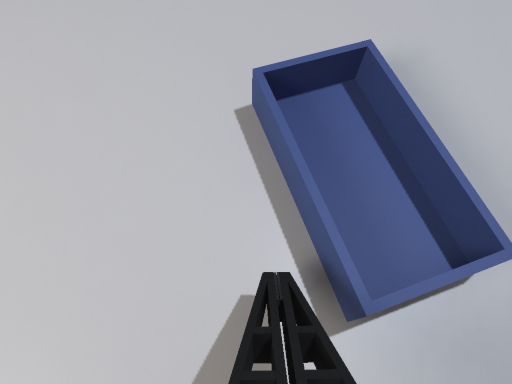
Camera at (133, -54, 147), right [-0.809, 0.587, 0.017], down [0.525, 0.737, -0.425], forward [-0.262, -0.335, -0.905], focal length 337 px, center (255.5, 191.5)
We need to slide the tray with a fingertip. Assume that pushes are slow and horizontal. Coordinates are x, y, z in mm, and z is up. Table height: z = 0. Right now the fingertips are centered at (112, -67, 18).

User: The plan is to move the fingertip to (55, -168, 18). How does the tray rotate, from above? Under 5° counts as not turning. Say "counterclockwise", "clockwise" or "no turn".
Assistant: no turn
